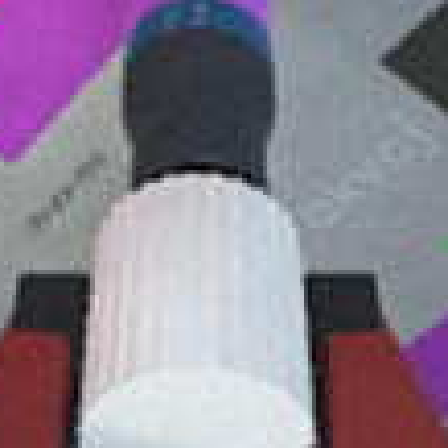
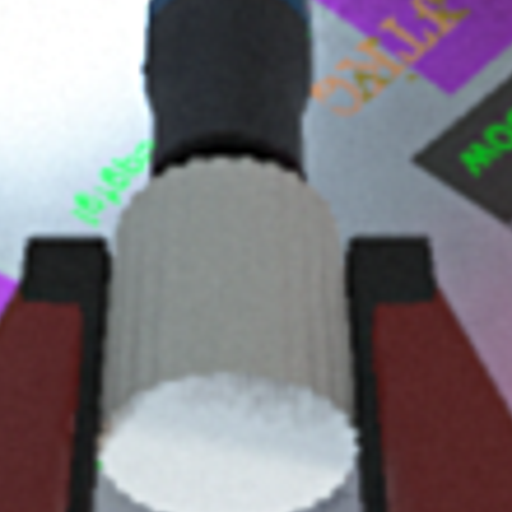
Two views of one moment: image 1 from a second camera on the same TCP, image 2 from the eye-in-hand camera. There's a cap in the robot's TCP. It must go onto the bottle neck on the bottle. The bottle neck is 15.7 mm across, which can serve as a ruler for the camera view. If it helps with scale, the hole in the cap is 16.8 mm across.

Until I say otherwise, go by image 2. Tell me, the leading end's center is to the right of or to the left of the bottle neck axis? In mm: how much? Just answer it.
0.0 mm

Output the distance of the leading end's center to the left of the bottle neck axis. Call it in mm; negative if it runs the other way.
0.0
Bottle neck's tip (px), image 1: [198, 214]
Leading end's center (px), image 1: [198, 251]
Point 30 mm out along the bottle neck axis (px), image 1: [197, 438]
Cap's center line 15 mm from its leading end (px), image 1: [197, 362]
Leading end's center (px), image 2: [227, 242]
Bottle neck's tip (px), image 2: [227, 193]
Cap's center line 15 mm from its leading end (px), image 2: [227, 364]
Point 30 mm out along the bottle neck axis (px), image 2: [226, 442]
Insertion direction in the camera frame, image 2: [0.00, -0.68, 0.73]
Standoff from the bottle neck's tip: 6.3 mm
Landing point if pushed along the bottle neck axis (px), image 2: [227, 196]
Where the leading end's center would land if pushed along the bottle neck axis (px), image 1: [198, 211]
